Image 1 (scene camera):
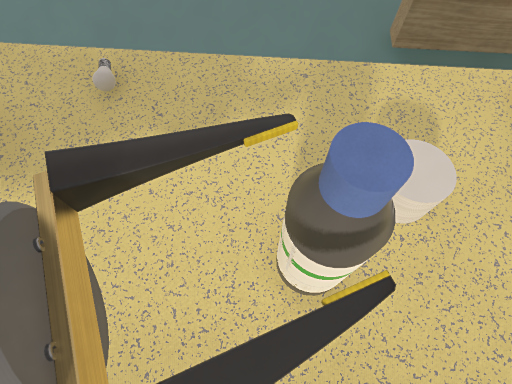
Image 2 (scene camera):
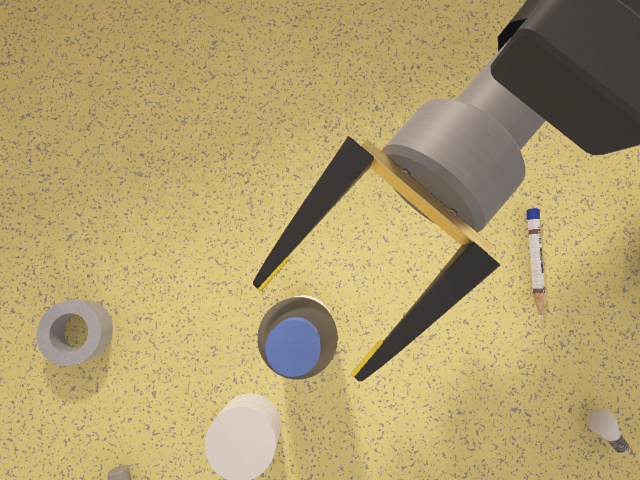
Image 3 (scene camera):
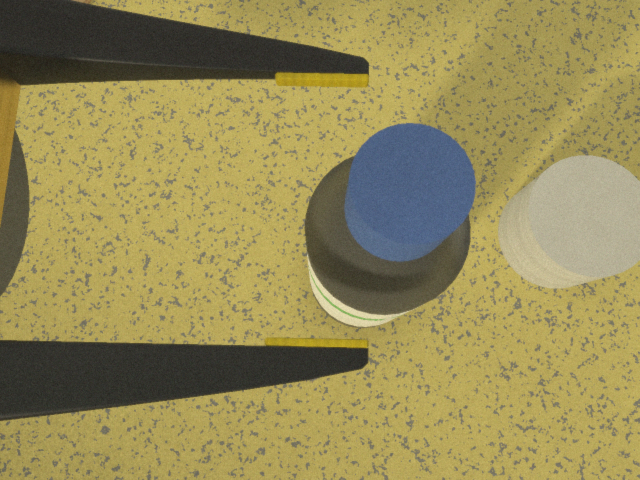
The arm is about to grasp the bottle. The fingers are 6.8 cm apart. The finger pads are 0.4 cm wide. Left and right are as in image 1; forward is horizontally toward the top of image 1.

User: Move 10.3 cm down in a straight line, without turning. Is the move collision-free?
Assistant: No.
